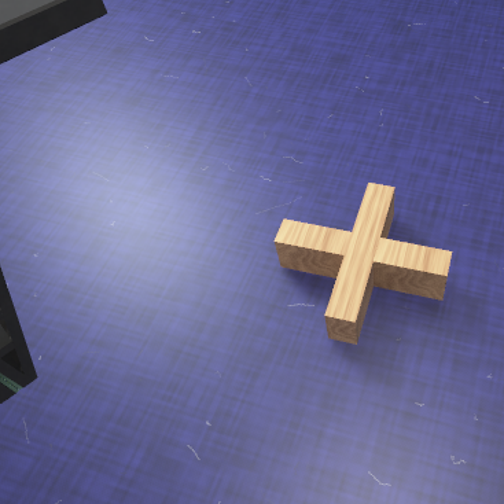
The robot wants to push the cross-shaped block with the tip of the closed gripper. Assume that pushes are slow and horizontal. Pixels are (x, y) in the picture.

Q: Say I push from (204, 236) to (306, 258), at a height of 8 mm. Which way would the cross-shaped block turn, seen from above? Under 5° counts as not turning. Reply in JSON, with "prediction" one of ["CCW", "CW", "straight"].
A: {"prediction": "straight"}
